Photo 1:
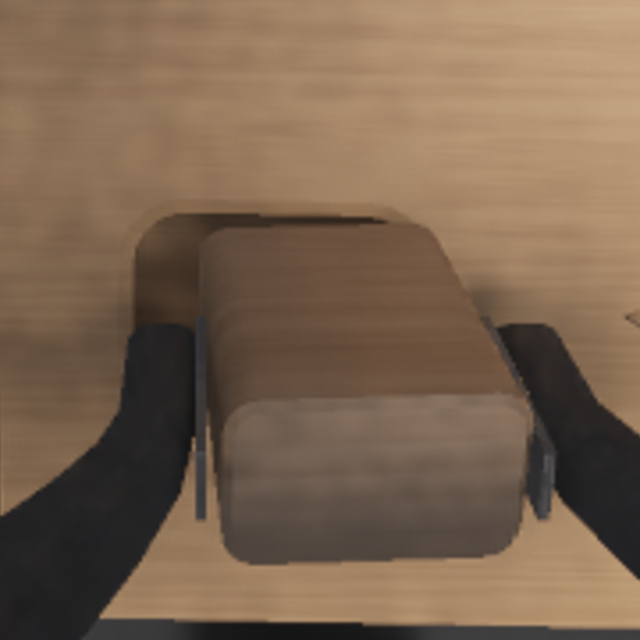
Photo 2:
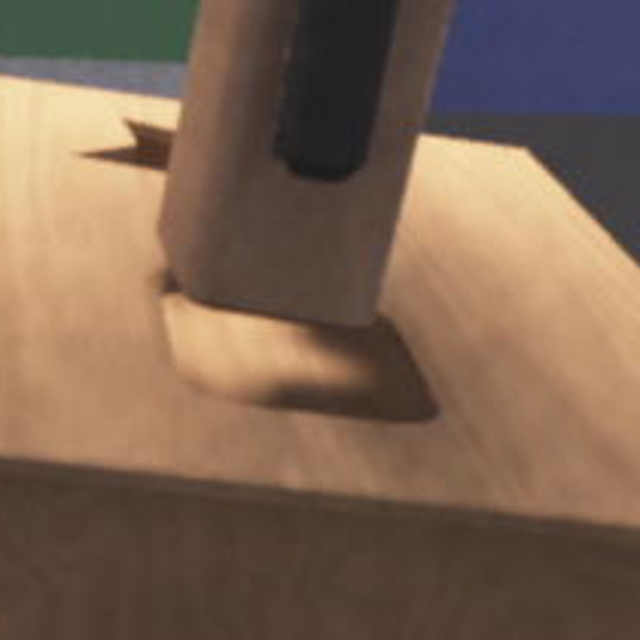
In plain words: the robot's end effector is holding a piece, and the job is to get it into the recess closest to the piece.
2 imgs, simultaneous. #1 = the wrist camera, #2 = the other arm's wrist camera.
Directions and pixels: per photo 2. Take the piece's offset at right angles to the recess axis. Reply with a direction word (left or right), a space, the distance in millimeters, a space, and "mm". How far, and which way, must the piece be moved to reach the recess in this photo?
right 4.5 mm
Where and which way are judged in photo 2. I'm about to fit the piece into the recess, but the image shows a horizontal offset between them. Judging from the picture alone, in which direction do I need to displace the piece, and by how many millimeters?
Right, 4.5 mm.
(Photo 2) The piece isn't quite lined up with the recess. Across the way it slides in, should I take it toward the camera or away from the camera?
toward
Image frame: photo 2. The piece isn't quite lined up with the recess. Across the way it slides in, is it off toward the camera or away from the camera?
away
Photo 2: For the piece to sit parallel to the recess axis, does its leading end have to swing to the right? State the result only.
yes
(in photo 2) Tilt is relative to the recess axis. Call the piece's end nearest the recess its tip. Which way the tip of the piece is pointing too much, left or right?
It points too much to the left.
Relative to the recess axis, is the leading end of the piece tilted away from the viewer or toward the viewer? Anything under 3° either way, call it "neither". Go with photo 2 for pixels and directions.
toward
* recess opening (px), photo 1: [272, 309]
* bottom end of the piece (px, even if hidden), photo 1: [316, 292]
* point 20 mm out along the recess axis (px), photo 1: [281, 383]
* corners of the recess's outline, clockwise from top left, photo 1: [133, 214], [420, 220], [403, 398], [133, 393]
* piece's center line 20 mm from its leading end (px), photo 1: [342, 374]
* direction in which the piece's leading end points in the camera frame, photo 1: [-0.06, -0.44, 0.89]
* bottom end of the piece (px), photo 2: [257, 282]
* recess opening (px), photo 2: [295, 338]
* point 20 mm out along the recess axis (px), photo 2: [338, 124]
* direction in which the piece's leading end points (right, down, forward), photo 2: [-0.19, 0.90, 0.40]
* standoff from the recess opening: 3.4 mm
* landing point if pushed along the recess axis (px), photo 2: [250, 316]
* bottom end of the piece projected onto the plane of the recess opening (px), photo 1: [314, 281]
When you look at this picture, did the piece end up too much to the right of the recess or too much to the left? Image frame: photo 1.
right
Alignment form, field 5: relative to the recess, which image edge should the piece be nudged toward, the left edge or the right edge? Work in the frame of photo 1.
Left edge
